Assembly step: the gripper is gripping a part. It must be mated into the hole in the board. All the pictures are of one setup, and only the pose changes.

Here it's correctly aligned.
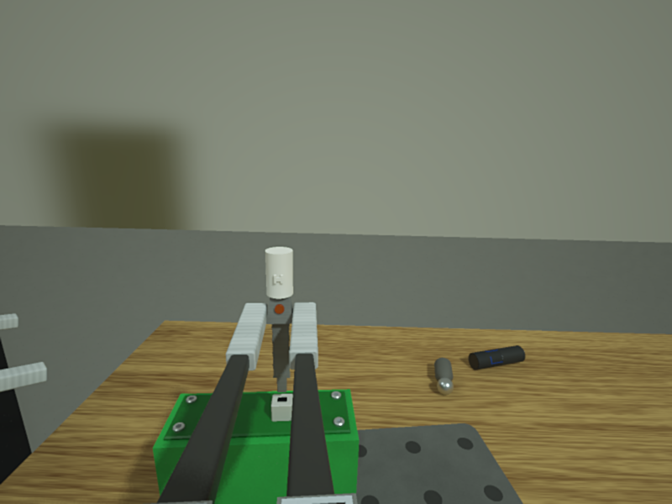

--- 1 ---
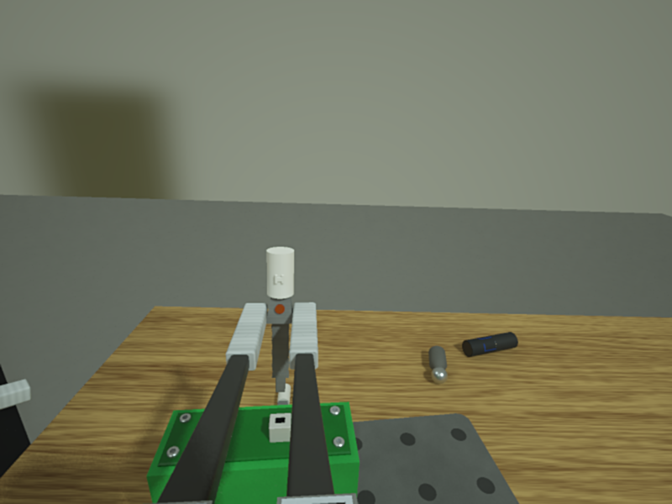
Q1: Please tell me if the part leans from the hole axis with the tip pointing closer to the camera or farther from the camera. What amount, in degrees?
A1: Closer, 4.9°

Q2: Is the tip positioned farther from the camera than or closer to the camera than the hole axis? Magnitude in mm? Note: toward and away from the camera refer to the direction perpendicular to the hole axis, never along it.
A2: Farther, 9.1 mm

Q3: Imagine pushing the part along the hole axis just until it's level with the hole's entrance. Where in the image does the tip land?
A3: (281, 406)

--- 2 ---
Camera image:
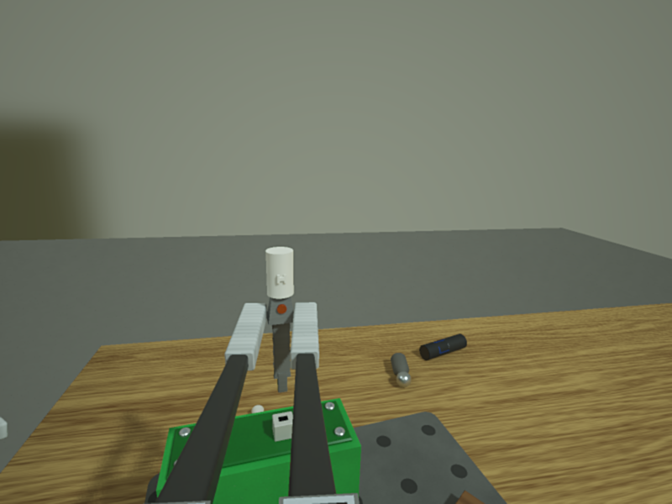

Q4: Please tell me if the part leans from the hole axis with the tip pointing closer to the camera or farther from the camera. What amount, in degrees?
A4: 0.0°

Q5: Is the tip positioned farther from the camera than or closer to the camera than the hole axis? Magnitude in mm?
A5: 0.0 mm

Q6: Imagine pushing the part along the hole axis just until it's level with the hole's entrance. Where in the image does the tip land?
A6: (283, 418)

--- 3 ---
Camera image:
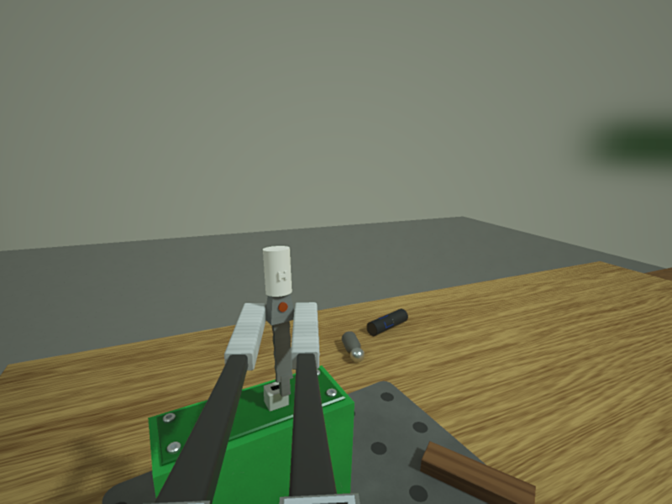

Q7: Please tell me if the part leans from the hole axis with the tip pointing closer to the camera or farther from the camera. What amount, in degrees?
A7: Closer, 5.1°

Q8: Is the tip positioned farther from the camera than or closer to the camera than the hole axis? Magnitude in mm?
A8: Closer, 6.6 mm

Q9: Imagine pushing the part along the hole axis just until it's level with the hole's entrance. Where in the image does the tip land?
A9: (285, 395)

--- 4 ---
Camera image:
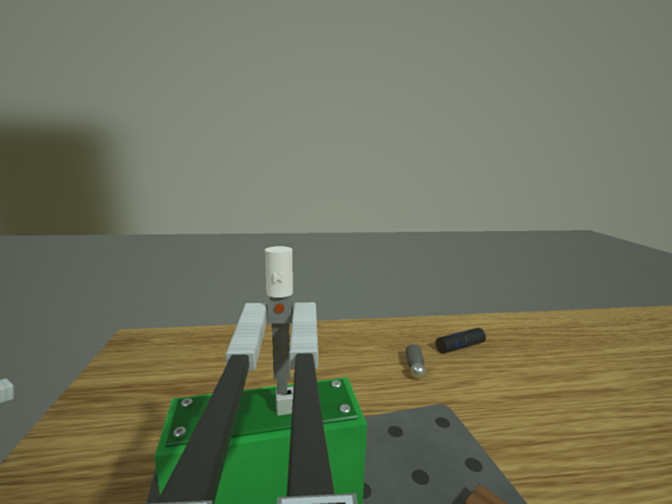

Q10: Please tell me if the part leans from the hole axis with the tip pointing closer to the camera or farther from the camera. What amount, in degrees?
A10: Closer, 2.5°

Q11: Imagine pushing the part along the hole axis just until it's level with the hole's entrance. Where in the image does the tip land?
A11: (282, 392)

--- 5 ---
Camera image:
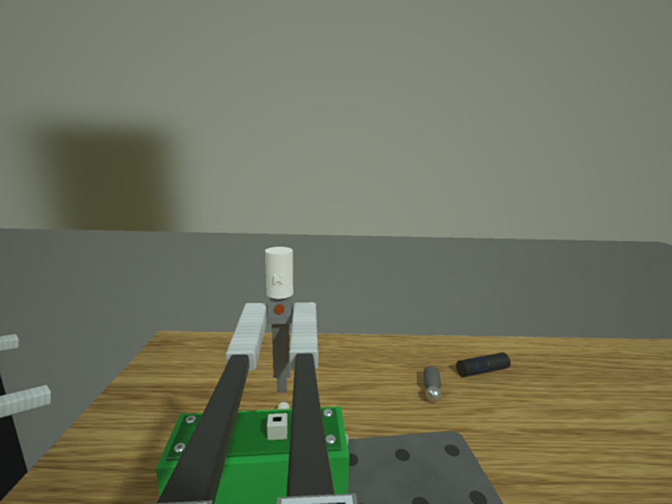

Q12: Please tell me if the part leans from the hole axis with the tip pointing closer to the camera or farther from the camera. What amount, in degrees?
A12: 0.0°

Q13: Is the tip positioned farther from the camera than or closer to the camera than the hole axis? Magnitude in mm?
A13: Closer, 7.7 mm

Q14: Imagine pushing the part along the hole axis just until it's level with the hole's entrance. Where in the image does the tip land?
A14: (283, 429)

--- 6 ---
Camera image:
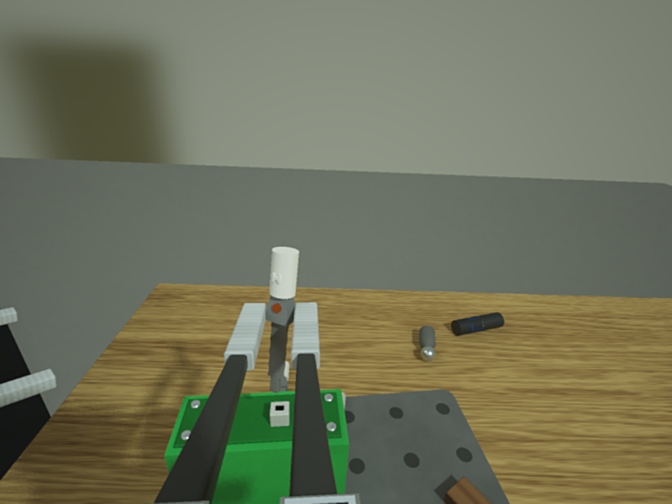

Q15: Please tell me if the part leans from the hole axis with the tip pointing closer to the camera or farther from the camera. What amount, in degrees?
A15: Closer, 10.3°

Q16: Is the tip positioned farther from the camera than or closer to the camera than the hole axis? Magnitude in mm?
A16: Closer, 9.7 mm

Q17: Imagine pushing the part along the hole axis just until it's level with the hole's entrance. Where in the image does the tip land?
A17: (276, 423)

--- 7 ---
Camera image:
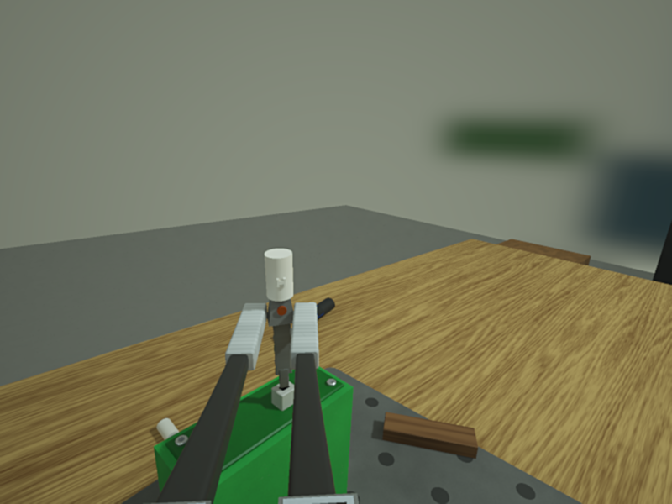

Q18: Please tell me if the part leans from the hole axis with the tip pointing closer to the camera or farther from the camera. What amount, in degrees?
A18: Farther, 4.5°

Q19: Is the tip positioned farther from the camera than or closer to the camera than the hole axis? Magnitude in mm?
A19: Closer, 1.5 mm

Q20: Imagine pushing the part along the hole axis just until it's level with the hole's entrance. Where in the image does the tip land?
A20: (284, 389)
